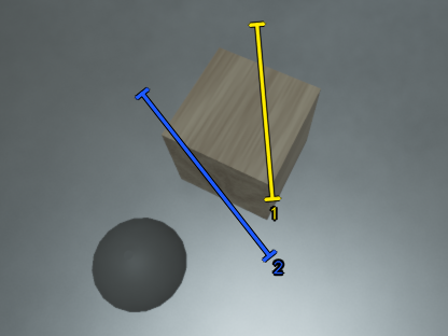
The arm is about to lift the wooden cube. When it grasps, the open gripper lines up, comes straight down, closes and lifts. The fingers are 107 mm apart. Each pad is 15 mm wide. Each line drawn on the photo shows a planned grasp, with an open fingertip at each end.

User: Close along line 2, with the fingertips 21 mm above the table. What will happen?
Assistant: It's held firmly, and lifts cleanly.
